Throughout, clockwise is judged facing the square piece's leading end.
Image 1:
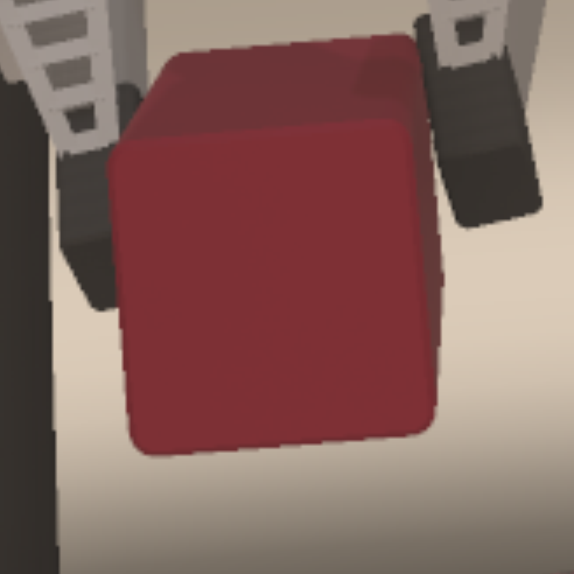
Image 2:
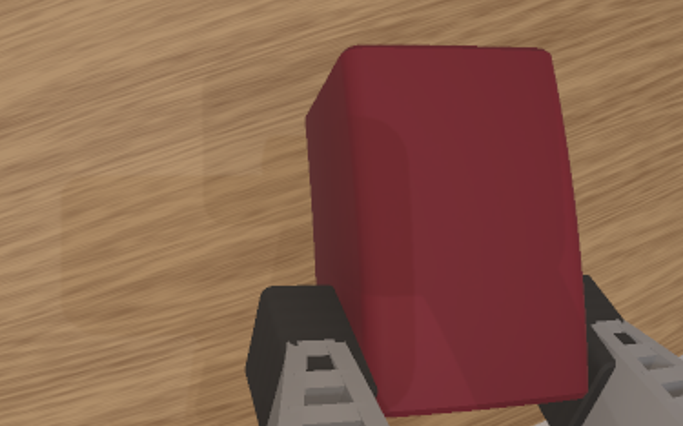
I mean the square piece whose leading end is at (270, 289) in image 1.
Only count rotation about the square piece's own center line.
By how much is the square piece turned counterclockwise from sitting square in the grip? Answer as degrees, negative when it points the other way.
-8
